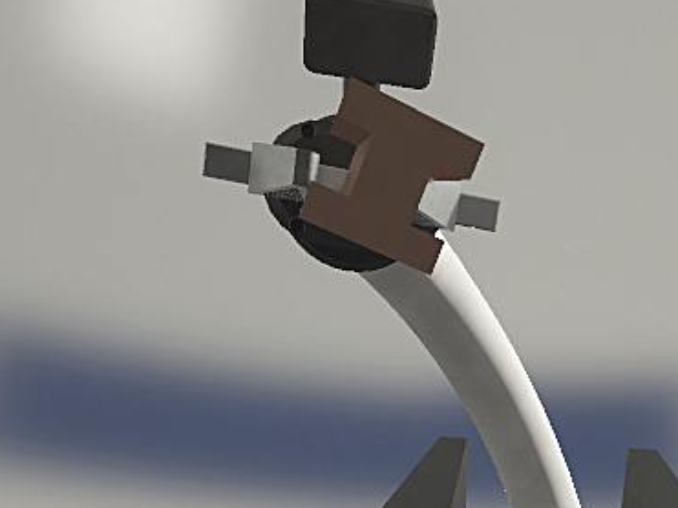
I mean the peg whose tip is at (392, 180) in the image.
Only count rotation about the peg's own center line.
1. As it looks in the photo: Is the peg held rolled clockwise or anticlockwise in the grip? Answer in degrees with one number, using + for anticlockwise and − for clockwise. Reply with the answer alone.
-14
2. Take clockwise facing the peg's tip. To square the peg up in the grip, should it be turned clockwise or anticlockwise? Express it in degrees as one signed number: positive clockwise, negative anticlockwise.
-14
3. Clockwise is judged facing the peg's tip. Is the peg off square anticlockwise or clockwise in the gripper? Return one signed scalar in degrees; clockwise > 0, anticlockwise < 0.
14
